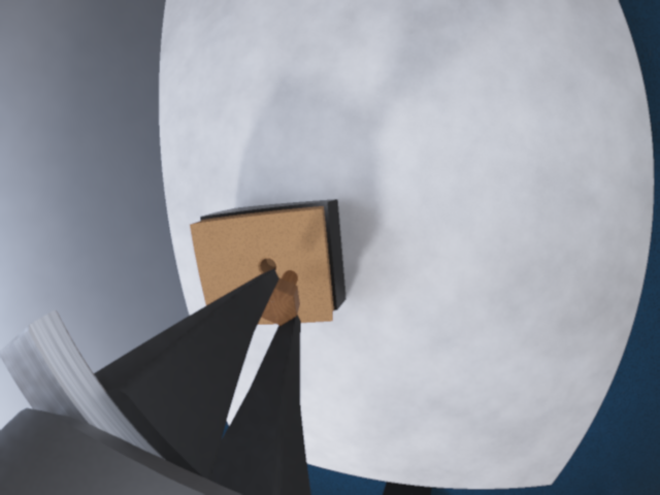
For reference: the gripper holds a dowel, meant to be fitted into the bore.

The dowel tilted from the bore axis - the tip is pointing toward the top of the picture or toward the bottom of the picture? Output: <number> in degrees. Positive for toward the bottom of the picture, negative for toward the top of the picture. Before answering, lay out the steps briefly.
Tip at [290, 277]
30 mm back along its center line: [282, 295]
If it were straight, that would be at [281, 295]
The difference has a component of 0.3 px toward the bottom of the picture
At about 1.66 px/mm, that's 0.3 / 1.66 = 0.2 mm
Its tail end leans asin(0.2 / 30) = 0° that way
So: 0
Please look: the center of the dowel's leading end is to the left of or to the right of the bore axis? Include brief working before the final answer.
Tip at [290, 277], bore at [267, 266]
Gap along the axis ≈ 9.9 mm
Pushed straight in, it lands at [292, 273]
Its miss has a component of 24.3 px to the right
Scale that way ≈ 1.42 px/mm
Offset = 24.3 / 1.42 = 17.1 mm
So: Right
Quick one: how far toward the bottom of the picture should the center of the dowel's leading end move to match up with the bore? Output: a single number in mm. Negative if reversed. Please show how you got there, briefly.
Tip at [290, 277], bore at [267, 266]
Gap along the axis ≈ 9.9 mm
Pushed straight in, it lands at [292, 273]
Its miss has a component of 5.8 px toward the bottom of the picture
Scale that way ≈ 1.39 px/mm
Offset = 5.8 / 1.39 = 4.2 mm
So: -4.2
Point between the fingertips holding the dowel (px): [281, 297]
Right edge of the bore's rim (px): [276, 267]
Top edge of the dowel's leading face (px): [289, 270]
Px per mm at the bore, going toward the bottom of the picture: 1.4
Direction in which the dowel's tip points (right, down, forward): [0.01, -0.24, 0.97]
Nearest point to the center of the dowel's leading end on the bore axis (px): [264, 271]
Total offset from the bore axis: 17.7 mm
